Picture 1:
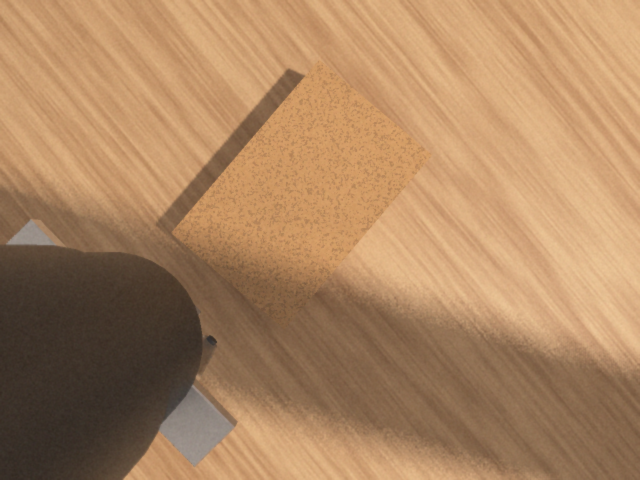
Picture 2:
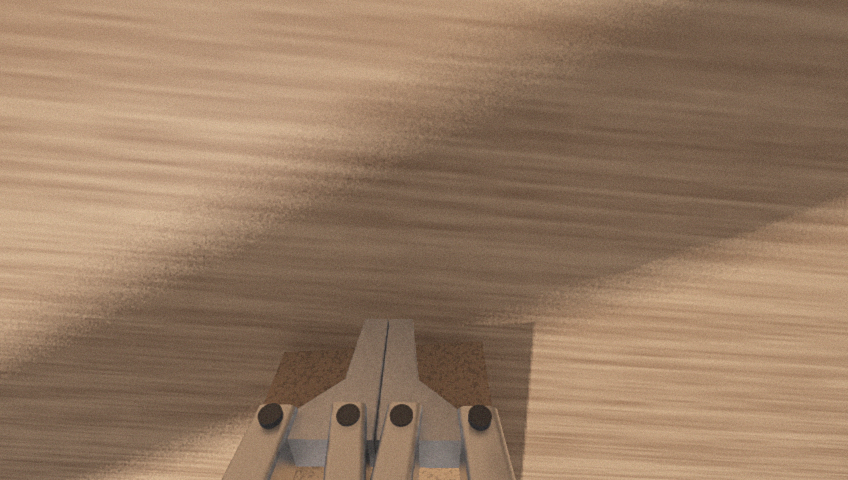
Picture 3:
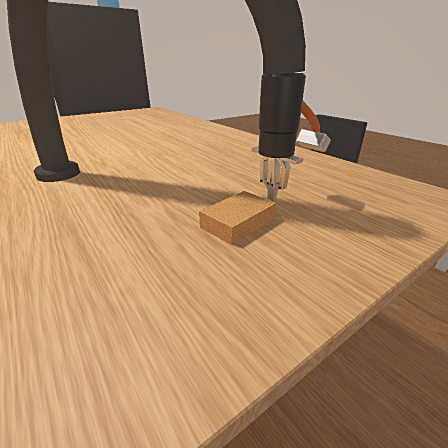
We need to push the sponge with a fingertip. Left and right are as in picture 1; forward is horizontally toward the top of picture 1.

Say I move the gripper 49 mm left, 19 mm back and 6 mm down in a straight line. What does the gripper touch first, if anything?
Nothing
